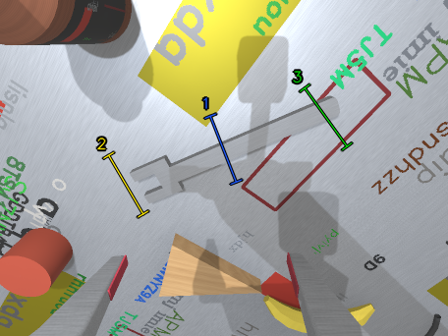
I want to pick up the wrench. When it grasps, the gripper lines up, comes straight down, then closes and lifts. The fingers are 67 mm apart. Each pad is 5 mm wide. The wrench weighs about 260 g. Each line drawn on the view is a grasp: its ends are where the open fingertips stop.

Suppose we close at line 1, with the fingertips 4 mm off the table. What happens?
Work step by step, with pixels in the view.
Open fingertips: (210, 116) and (236, 182)
Way in: clear.
The fingers overlap it by 6 mm from their tips.
Width at the pads: 15 mm
Once gripped, the pads press on it head-on.
Weight: about 260 g
Center of mass: (223, 151), 1 mm horizontally from the middle of where it's gripped
The pads can hold that.
Answer: It's held firmly, and lifts cleanly.
